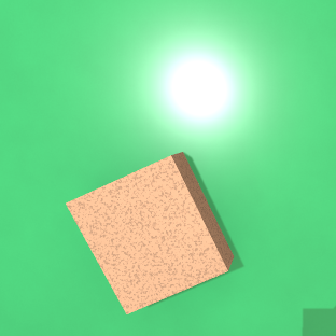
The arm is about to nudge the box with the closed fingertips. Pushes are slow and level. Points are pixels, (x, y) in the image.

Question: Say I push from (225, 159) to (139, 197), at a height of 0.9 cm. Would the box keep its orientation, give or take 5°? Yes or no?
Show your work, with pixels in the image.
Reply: In the image, it goes mostly left.
The center of mass is at (155, 231).
The push's line passes above the center of mass.
Pushing left, above the center of mass, turns it counterclockwise.
Answer: No
